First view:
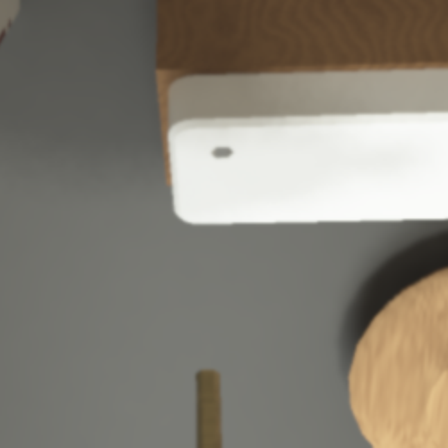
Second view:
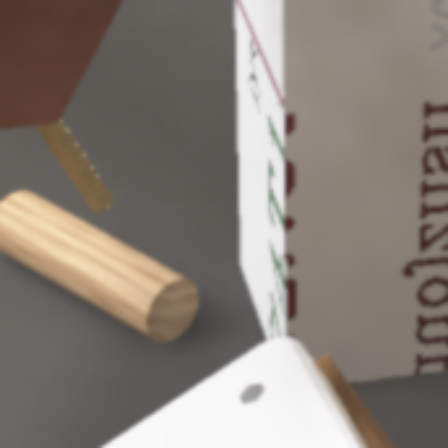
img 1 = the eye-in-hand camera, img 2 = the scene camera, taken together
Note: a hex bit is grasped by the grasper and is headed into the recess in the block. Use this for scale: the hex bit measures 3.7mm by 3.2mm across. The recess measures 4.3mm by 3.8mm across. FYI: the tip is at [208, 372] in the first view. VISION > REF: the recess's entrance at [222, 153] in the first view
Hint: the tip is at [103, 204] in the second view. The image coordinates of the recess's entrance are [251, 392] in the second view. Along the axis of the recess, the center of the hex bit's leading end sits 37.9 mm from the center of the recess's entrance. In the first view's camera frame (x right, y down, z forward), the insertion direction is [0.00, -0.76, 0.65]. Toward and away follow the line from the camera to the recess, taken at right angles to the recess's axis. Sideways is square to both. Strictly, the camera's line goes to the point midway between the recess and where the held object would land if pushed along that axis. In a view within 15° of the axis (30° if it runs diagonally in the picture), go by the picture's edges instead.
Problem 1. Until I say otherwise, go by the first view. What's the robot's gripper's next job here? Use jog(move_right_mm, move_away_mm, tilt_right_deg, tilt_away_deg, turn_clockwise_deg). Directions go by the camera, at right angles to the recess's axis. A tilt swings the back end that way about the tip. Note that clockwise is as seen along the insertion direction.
jog(3.8, -0.6, 1, 3, 0)
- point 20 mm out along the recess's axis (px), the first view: [227, 258]
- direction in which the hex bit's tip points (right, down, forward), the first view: [0.02, -0.72, 0.69]
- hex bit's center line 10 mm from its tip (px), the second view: [66, 150]
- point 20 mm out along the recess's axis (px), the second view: [182, 303]
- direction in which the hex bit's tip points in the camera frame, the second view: [0.32, 0.68, 0.66]
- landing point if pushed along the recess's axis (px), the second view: [240, 380]
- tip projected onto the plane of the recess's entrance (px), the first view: [201, 155]

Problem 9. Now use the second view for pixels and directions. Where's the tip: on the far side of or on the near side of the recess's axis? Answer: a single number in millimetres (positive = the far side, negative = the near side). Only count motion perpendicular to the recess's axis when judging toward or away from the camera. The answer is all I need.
3.8

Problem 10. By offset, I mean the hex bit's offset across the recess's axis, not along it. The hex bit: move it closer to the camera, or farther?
Closer
